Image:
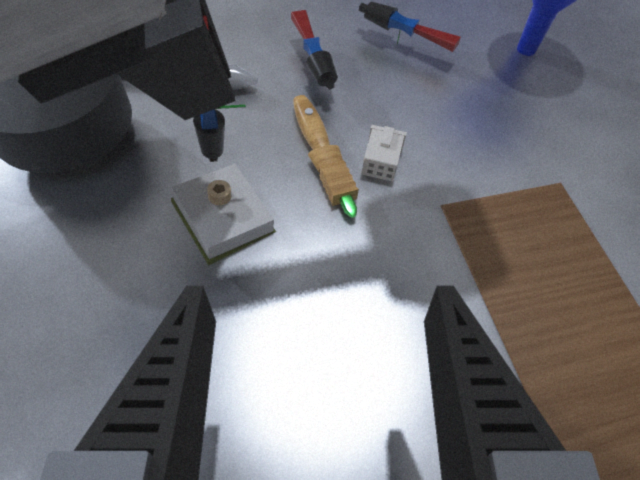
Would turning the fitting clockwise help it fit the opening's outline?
No.
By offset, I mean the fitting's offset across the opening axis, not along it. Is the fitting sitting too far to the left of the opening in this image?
Yes
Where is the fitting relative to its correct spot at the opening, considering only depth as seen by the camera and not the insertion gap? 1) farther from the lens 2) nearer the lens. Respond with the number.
1
